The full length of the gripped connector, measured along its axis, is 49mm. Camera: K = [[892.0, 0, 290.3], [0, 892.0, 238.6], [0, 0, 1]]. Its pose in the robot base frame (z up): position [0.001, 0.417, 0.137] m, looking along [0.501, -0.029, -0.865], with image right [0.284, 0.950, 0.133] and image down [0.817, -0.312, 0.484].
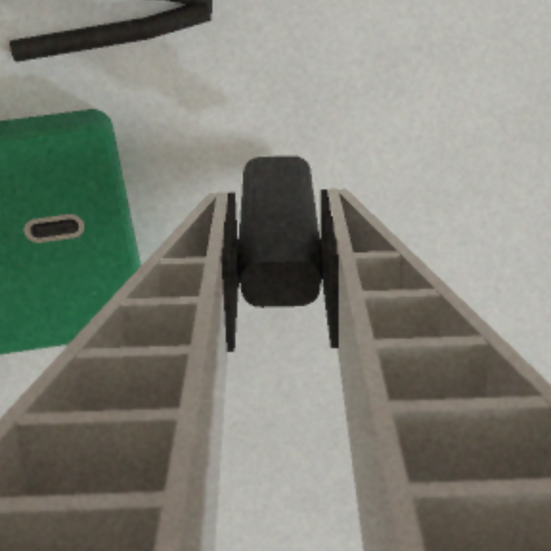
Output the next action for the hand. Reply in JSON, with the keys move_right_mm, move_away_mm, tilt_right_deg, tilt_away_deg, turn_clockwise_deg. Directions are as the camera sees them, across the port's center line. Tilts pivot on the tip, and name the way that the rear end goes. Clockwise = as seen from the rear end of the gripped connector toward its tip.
{"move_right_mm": -39.9, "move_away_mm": 12.7, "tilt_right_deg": 6, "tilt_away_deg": 5, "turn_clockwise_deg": -4}

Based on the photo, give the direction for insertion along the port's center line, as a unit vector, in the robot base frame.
[0.00, 0.00, -1.00]

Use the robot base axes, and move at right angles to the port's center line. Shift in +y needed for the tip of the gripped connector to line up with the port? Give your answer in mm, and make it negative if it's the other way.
-41.9

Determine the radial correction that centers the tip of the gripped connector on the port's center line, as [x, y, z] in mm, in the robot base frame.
[-1.2, -41.9, 0.0]

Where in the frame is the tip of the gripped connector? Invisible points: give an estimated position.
(276, 162)

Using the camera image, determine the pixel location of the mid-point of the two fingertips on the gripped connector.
(278, 232)

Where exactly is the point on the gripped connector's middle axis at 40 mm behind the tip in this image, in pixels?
(279, 256)

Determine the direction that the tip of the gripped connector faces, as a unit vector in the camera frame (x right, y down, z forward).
[-0.02, -0.41, 0.91]

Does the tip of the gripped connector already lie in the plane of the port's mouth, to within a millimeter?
Yes

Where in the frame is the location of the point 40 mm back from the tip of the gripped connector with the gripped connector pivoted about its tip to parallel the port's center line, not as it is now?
(310, 278)

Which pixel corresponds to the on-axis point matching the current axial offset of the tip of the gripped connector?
(54, 230)

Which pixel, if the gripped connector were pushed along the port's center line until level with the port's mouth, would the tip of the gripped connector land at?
(276, 160)
